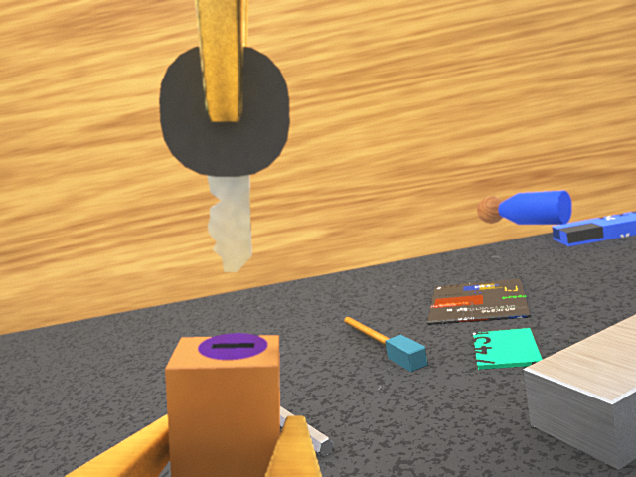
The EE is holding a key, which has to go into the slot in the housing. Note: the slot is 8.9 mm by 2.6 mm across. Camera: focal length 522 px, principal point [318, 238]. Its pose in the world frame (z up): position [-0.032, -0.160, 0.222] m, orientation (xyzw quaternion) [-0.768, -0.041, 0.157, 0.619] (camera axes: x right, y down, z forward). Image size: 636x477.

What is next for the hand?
It's lined up and straight, so push it straight in.
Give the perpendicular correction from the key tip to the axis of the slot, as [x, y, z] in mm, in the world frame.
[0.0, 0.0, 0.0]
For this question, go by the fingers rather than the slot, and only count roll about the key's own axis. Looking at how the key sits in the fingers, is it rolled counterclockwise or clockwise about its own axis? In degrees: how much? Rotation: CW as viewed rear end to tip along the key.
0 degrees
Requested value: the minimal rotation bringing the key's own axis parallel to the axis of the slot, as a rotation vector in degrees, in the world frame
[0, 0, 0]
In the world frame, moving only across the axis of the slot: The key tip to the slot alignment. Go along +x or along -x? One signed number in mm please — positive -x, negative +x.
0.0
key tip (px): [230, 270]
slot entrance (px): [233, 345]
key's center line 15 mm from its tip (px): [228, 196]
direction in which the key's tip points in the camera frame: [0.00, 0.98, 0.18]
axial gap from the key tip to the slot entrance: 16.0 mm
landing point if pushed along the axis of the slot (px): [233, 345]
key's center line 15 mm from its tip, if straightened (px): [228, 196]
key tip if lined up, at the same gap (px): [230, 270]
